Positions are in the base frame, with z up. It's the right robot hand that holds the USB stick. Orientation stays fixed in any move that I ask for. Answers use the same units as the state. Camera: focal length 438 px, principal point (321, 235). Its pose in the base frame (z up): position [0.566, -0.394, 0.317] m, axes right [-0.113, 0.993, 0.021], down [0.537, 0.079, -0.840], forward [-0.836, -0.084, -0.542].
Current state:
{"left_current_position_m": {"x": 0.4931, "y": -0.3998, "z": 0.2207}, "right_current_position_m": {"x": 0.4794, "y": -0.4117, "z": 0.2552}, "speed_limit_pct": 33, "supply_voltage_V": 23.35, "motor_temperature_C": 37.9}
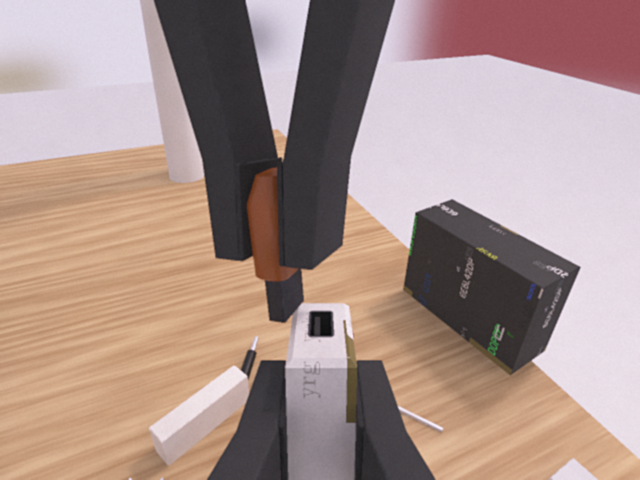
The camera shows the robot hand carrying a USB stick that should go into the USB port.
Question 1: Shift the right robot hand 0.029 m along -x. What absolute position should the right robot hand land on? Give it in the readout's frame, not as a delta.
{"x": 0.4504, "y": -0.4117, "z": 0.2552}
